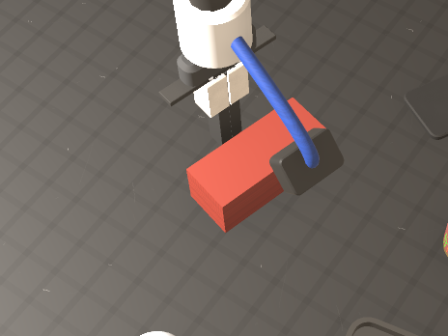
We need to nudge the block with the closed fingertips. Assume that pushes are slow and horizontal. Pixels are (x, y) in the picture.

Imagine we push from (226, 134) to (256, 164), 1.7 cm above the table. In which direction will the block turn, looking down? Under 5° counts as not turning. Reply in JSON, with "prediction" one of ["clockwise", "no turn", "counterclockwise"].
{"prediction": "no turn"}
